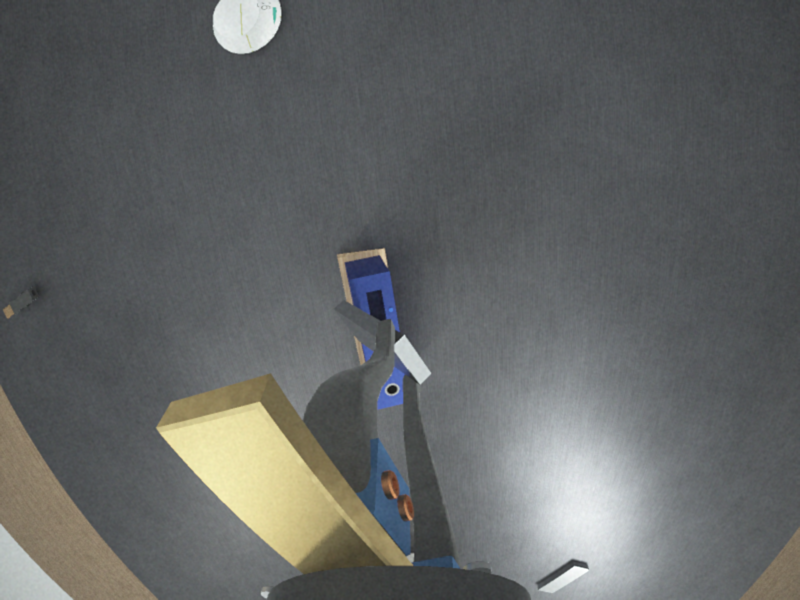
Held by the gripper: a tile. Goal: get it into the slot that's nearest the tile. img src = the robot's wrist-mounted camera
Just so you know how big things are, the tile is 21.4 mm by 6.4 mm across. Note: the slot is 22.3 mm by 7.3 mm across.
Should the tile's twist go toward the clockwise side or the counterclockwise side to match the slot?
clockwise

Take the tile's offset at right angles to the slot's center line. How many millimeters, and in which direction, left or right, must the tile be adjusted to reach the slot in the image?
13.0 mm, right

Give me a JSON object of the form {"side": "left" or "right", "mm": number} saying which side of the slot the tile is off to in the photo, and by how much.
{"side": "left", "mm": 13.0}

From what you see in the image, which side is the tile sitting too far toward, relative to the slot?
The left

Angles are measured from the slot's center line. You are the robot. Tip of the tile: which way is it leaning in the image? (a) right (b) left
b

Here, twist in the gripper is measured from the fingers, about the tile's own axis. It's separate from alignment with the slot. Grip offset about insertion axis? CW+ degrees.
-10°

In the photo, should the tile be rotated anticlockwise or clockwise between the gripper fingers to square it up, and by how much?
It should be rotated 10° clockwise between the fingers.
